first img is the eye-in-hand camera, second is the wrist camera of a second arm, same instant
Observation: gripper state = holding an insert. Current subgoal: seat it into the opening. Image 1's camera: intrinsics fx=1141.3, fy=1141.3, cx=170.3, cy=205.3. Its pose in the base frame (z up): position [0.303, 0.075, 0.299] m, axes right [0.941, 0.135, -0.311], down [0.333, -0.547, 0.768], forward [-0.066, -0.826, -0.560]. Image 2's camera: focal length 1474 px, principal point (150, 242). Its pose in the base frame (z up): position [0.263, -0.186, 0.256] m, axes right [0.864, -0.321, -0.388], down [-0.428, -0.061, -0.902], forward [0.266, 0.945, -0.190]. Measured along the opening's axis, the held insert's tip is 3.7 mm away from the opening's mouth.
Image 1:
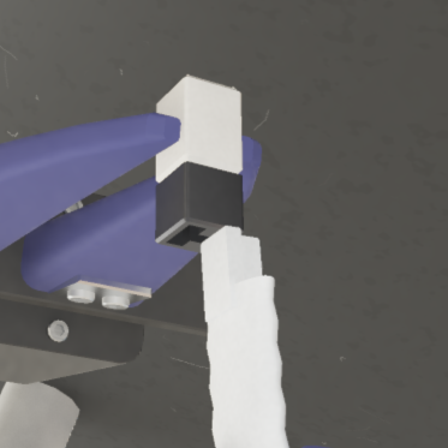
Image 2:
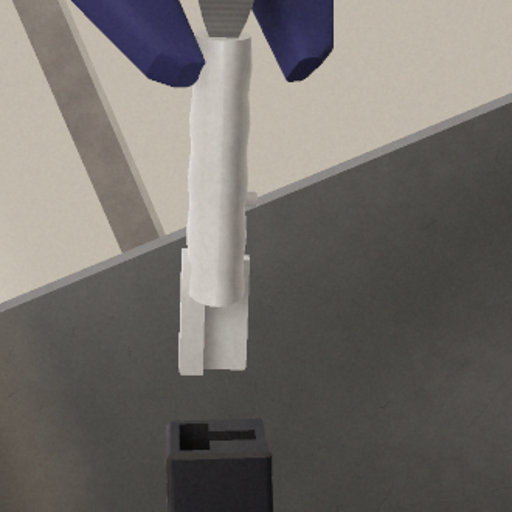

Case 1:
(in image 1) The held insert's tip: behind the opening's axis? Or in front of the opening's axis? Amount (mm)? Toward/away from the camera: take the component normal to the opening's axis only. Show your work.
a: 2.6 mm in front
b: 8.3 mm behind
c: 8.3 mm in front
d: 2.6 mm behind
Image 1: tip at (234, 237), opening at (199, 238)
Image 2: tip at (212, 366), opening at (217, 435)
Let g be the gap along the axis, d the offset away from image 1's camera, and s the offset to the right in image 1
s ≈ 4.8 mm
In image 1 it looks -0.1 mm out along the axis: 0.91 g + 0.41 d - 0.01 s = -0.1
In image 2 it looks 6.8 mm out along the axis: 0.94 g - 0.3 d + 0.18 s = 6.8
Solving: g = 3.7 mm, d = -8.3 mm
=> c

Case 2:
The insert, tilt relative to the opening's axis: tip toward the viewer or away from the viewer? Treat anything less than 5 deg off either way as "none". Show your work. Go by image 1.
If it were straight, the insert would be seen about 66° from end-on
It's seen about 68° from end-on
Its back end leans 68 - 66 = 2° away from the viewer, so its tip points toward the viewer
=> none
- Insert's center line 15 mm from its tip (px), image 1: (242, 346)
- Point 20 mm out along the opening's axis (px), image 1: (199, 375)
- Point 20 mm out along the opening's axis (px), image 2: (210, 224)
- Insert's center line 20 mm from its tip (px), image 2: (218, 165)
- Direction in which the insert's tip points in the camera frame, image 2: [-0.02, 0.97, 0.22]
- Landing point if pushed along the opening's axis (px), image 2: (213, 401)
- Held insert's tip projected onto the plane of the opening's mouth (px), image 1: (233, 212)

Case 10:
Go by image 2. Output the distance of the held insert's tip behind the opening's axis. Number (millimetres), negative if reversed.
9.7
